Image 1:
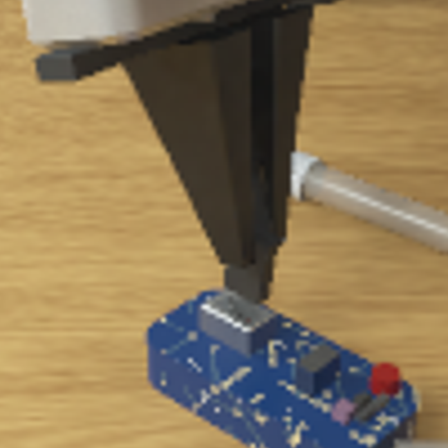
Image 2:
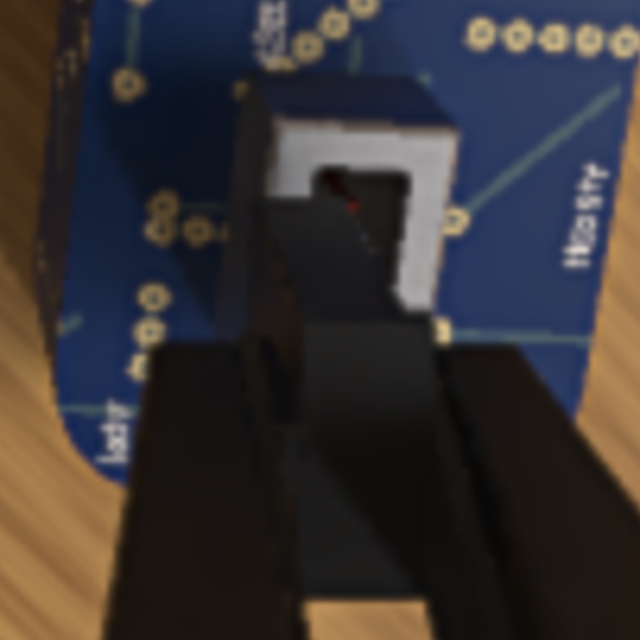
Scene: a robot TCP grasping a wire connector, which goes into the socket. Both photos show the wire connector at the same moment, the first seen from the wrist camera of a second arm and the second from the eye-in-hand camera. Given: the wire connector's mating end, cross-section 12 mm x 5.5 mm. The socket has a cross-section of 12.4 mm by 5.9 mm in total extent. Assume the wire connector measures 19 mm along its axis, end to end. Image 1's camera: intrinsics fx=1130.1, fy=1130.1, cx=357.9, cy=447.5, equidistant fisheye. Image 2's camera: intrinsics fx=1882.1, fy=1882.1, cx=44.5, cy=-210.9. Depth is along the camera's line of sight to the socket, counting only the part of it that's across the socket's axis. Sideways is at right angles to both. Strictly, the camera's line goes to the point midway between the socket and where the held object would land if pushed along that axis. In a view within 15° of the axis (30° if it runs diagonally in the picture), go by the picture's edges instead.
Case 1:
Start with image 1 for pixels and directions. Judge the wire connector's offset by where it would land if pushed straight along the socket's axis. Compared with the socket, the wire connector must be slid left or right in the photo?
Left
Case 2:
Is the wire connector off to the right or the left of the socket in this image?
The right
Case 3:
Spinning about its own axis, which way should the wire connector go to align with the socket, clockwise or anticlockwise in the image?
It should go clockwise.
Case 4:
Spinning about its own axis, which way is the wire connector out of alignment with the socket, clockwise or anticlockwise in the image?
It's out anticlockwise.
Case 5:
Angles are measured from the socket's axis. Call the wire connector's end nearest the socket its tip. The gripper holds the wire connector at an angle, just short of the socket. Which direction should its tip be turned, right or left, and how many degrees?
Right, 5 degrees
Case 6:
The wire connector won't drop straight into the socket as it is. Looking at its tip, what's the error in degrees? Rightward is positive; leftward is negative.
-5°
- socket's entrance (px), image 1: x=238, y=308
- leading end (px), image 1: x=246, y=292
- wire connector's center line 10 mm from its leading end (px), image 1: x=250, y=261
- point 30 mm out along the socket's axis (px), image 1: x=241, y=210
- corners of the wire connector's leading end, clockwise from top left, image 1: x=221, y=287, x=234, y=279, x=270, y=298, x=257, y=306
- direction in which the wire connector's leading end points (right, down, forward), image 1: [-0.18, 0.73, 0.66]
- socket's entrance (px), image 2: x=349, y=268
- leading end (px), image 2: x=294, y=299
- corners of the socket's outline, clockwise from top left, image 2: x=313, y=164, x=414, y=169, x=385, y=369, x=286, y=365
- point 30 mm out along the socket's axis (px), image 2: x=533, y=594
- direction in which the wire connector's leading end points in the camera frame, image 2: [-0.04, -0.13, 0.99]
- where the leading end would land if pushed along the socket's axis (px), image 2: x=283, y=277
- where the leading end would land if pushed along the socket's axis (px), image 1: x=245, y=301
